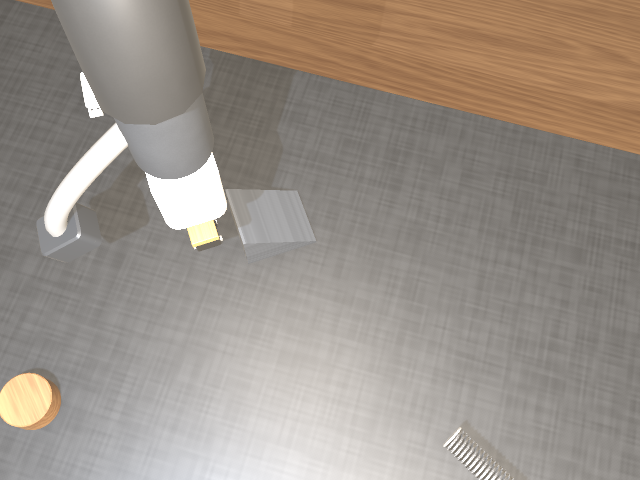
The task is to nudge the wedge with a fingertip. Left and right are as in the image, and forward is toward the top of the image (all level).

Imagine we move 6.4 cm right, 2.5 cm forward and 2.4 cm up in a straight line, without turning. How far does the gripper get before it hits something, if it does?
About 1.9 cm
